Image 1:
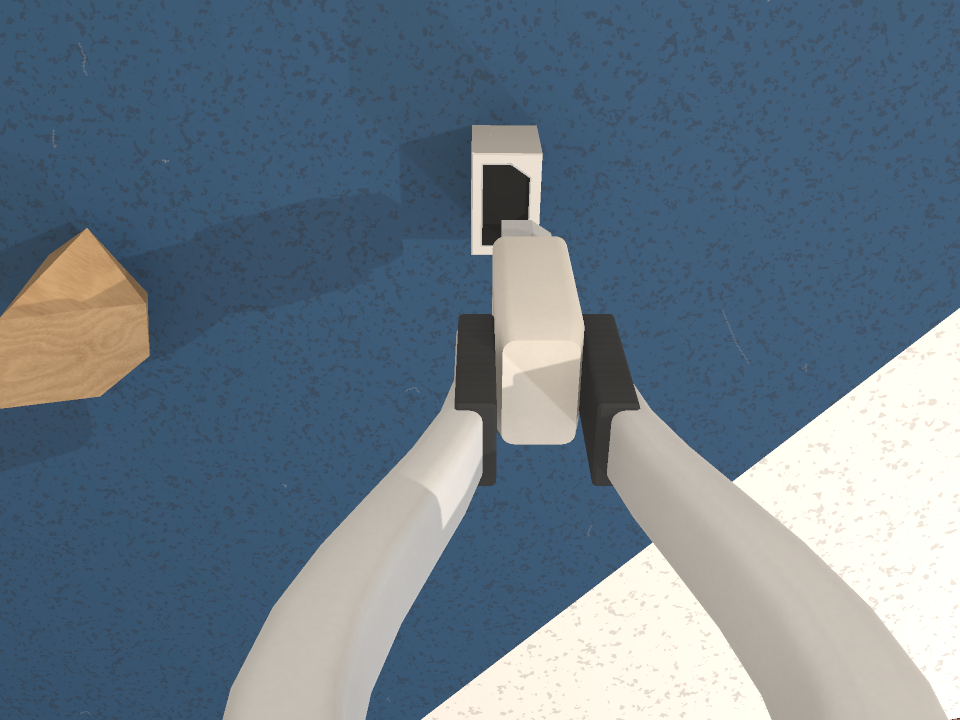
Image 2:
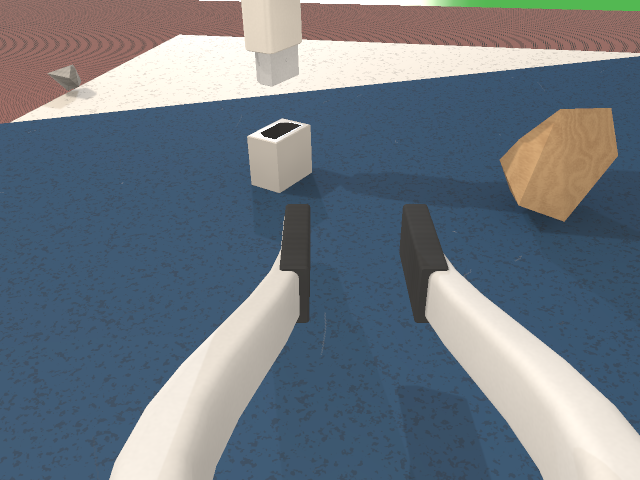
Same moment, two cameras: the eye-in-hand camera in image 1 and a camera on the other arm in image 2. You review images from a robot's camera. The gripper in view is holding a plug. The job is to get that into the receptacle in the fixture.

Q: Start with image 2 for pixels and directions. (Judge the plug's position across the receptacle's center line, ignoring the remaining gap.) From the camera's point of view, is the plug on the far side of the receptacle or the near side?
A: The far side
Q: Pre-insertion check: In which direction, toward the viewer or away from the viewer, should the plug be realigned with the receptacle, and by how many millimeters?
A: Toward the viewer, 6 mm
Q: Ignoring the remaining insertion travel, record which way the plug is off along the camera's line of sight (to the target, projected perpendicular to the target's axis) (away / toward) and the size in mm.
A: Away, 6 mm
